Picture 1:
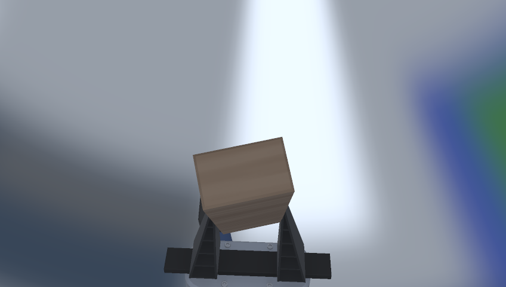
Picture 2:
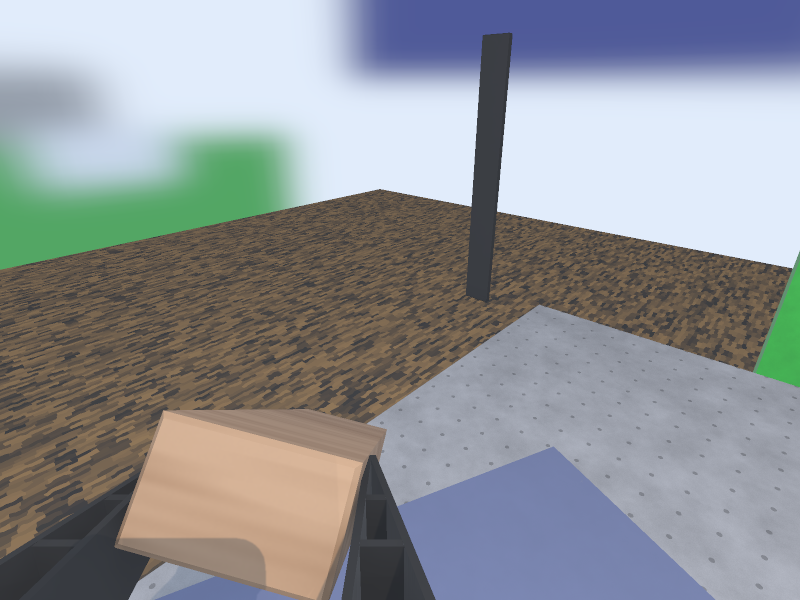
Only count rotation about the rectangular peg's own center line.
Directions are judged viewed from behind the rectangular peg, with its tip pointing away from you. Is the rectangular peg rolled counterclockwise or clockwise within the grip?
clockwise

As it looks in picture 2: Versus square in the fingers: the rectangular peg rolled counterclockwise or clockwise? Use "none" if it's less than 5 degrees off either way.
clockwise

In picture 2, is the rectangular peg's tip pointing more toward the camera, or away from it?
away

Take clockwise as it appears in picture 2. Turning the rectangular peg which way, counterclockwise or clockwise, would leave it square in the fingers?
counterclockwise
